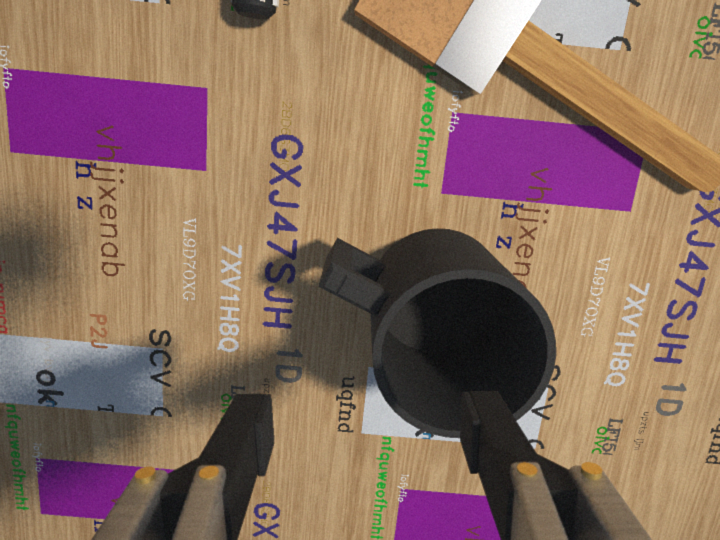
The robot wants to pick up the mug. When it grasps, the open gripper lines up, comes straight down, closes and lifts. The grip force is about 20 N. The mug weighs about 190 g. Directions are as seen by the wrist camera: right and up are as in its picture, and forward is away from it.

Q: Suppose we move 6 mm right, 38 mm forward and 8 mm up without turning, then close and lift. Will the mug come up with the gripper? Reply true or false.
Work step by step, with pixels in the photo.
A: Open fingertips: (305, 369) and (458, 367)
Their height above the table: 90 mm
Way in: clear.
Between the pads: nothing. They close 7 mm short of it.
Answer: false

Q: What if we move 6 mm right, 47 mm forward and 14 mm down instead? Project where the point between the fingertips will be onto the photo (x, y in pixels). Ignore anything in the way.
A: (380, 418)

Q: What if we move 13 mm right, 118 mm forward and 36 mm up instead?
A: (387, 290)
